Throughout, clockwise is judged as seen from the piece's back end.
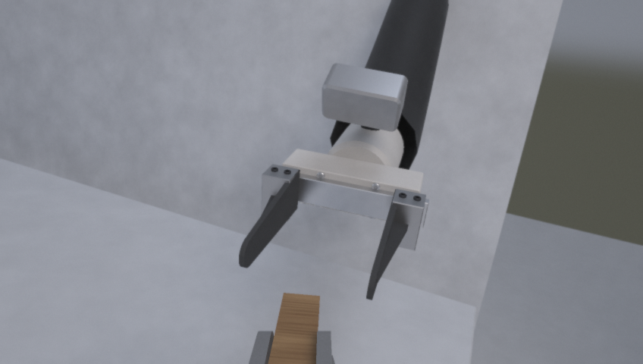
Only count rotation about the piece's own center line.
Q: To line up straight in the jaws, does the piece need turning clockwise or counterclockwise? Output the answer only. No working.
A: counterclockwise
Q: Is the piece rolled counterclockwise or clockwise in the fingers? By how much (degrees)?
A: 5° clockwise
